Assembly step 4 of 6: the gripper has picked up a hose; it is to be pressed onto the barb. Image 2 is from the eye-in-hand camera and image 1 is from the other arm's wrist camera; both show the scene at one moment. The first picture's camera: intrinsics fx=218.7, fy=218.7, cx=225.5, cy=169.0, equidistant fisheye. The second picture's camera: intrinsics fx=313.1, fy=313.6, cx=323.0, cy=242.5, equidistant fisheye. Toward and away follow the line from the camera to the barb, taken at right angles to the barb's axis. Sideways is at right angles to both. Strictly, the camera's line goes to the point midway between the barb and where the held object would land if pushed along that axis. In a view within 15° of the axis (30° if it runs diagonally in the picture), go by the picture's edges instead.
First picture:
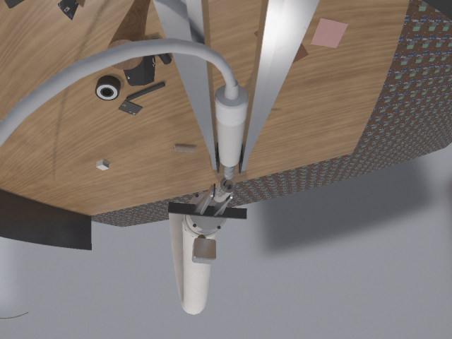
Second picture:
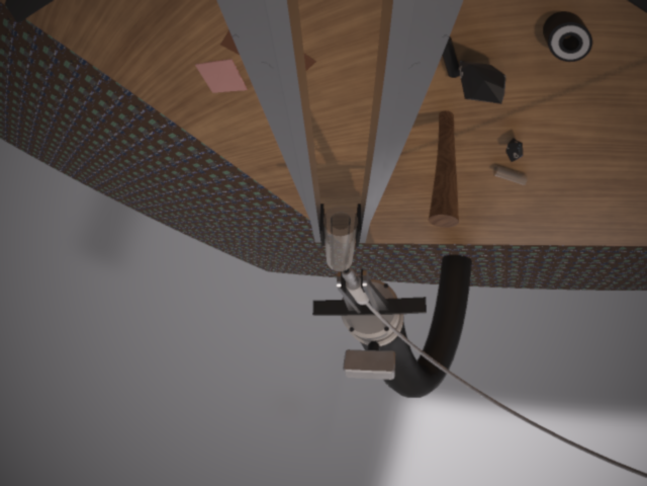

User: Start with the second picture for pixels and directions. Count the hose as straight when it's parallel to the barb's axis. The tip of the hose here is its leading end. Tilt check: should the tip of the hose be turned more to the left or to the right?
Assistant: right
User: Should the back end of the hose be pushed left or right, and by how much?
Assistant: Left, 11°
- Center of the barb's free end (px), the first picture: (228, 175)
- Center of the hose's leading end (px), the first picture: (228, 184)
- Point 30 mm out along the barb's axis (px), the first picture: (228, 188)
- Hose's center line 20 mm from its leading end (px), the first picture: (223, 190)
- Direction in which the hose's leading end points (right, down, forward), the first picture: [0.19, -0.31, -0.93]
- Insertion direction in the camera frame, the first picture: [0.00, -0.37, -0.93]
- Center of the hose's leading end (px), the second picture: (339, 259)
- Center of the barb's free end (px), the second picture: (346, 270)
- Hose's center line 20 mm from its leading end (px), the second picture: (339, 243)
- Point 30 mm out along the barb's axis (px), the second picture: (335, 253)
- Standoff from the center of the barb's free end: 20.3 mm
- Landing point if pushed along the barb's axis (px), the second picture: (346, 270)
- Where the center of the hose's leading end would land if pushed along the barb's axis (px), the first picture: (228, 175)
